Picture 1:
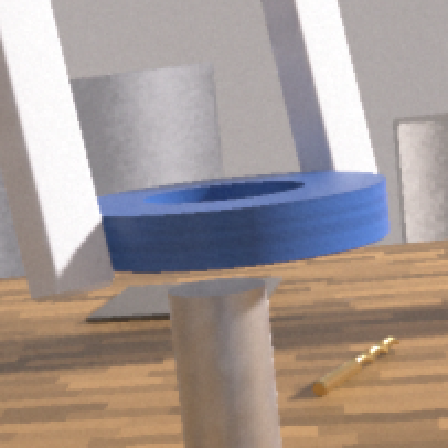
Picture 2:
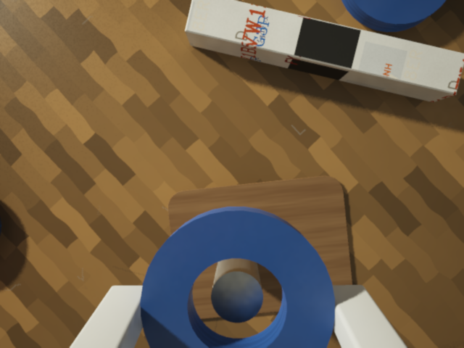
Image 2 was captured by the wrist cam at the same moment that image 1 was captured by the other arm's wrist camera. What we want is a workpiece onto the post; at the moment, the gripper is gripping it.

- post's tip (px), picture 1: (216, 286)
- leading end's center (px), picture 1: (228, 244)
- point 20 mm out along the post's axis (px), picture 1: (205, 185)
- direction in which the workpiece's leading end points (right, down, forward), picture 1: [0.12, 0.98, 0.14]
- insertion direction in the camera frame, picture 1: [0.12, 0.98, 0.15]
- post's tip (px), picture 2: (237, 297)
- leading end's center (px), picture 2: (237, 294)
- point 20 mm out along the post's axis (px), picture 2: (236, 325)
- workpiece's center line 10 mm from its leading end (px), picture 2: (236, 307)
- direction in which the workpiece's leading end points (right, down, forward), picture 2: [0.03, -0.03, 1.00]
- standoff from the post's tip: 8.5 mm
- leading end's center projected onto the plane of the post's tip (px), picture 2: (237, 284)
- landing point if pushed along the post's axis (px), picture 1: (232, 288)
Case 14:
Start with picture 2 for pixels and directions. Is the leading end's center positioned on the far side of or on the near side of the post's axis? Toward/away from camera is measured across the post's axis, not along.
near side
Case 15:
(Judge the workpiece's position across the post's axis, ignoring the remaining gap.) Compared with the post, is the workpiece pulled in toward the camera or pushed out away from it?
Pulled in
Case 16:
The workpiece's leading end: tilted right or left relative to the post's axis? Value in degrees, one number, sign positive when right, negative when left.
0
